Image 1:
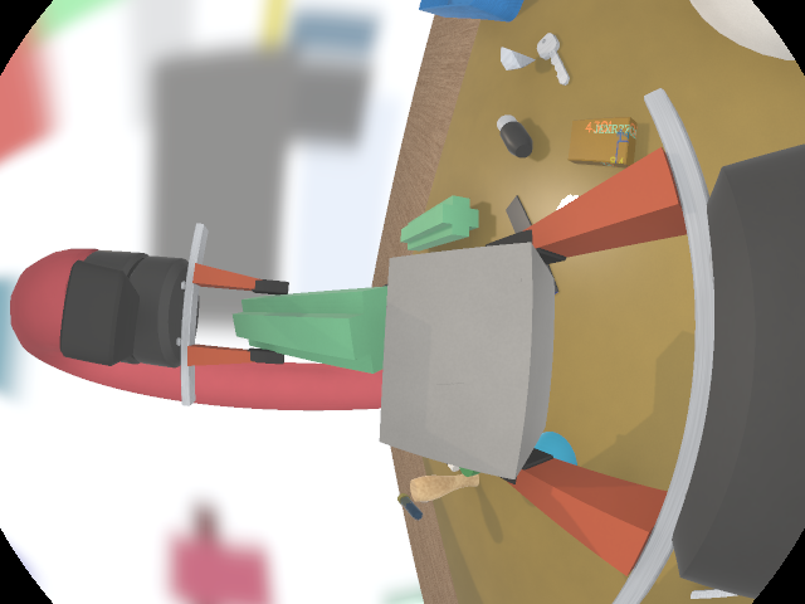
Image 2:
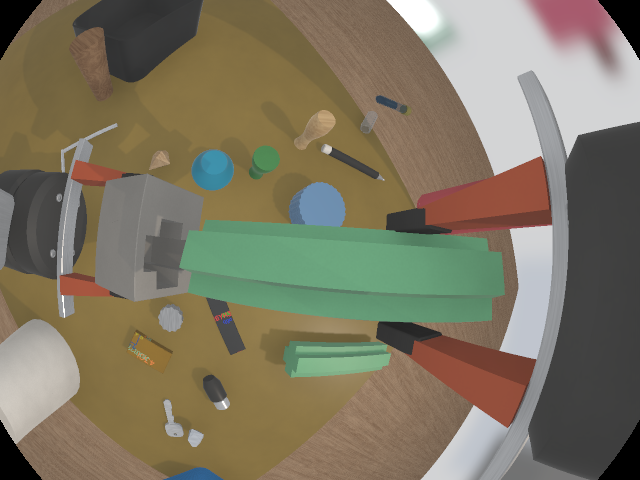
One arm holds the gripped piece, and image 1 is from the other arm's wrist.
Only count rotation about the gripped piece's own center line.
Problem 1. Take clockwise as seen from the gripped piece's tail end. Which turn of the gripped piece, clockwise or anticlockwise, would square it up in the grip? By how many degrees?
16° anticlockwise

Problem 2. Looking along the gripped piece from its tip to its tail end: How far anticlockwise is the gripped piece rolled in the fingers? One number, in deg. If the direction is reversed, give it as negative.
+16
